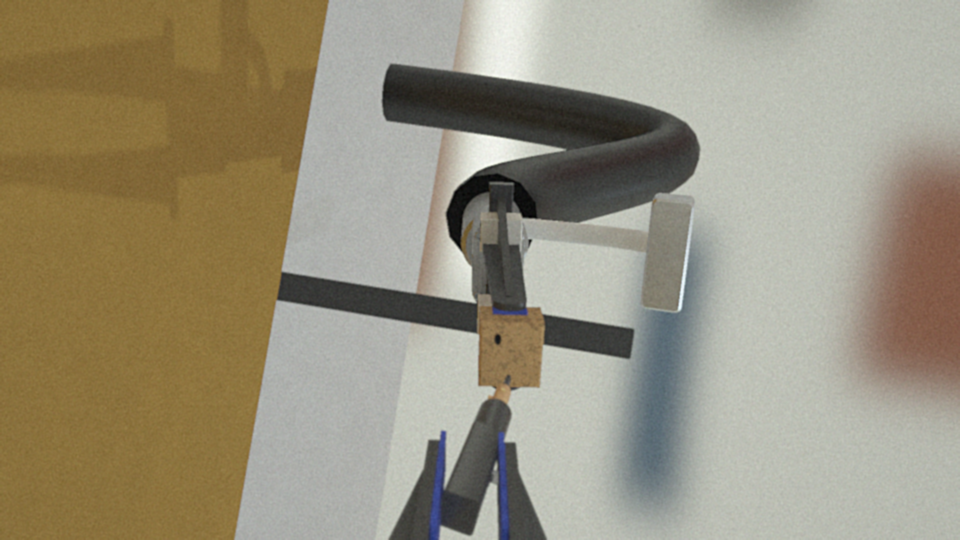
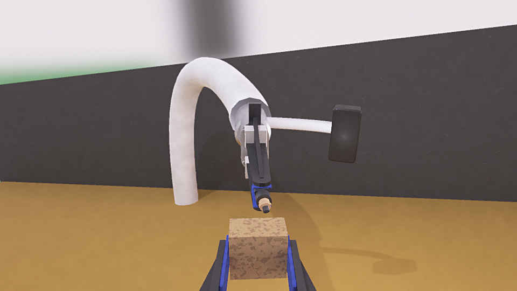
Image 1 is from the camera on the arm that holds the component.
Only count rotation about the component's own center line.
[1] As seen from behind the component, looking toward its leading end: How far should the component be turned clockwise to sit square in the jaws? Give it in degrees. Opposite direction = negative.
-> -11
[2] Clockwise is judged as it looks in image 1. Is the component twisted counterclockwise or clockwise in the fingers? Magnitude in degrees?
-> 11° clockwise
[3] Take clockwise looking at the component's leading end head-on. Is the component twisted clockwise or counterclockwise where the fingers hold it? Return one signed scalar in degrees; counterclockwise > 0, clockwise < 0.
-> 11
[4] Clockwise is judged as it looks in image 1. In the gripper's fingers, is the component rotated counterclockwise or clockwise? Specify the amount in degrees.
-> 11° clockwise
